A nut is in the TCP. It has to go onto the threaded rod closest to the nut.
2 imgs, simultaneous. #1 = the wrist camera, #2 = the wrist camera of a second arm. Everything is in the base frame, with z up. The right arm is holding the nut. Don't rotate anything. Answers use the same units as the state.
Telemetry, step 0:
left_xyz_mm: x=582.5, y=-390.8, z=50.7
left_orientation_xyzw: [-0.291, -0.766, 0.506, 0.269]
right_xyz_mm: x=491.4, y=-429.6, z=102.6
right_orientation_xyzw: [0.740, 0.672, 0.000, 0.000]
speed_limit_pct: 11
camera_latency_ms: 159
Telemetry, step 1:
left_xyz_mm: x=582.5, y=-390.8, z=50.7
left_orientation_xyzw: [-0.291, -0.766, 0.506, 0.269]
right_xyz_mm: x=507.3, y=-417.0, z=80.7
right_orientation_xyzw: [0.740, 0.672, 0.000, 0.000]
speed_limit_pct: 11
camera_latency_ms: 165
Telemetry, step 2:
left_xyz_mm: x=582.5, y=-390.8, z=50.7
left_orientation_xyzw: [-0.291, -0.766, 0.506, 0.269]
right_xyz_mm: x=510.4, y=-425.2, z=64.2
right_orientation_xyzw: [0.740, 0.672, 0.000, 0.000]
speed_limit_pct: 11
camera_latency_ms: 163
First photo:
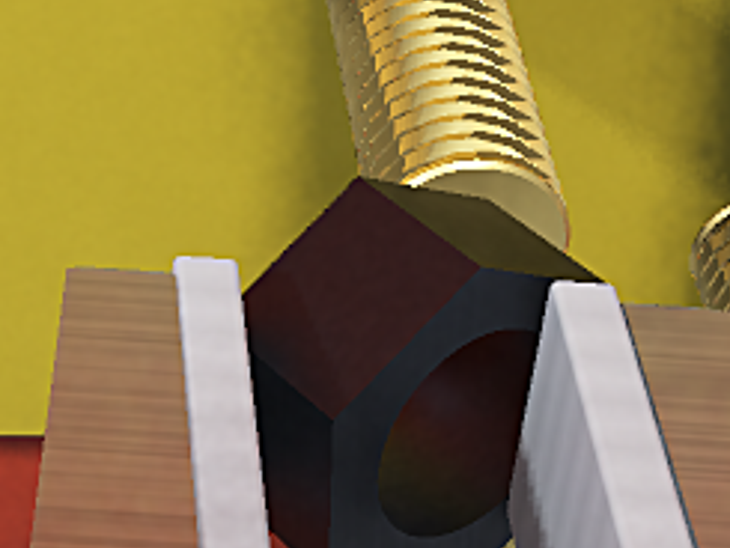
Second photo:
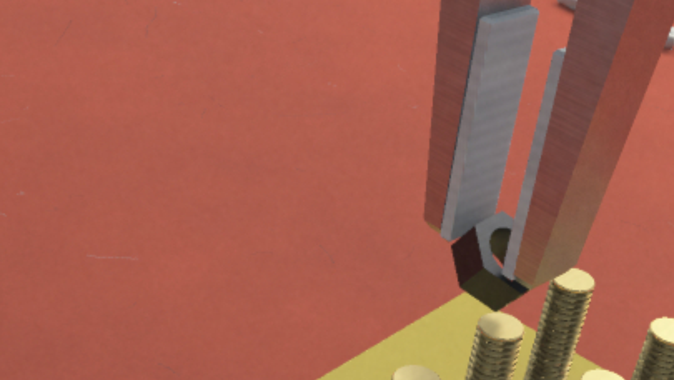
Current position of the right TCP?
x=510.4, y=-425.2, z=64.2
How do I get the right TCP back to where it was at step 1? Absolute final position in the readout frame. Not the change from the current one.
x=507.3, y=-417.0, z=80.7
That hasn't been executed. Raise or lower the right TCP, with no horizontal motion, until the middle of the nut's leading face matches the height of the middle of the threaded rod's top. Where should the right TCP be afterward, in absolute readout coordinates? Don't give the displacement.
x=510.4, y=-425.2, z=57.3
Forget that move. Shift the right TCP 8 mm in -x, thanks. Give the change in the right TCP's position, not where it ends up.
x=-8.0, y=0.0, z=0.0
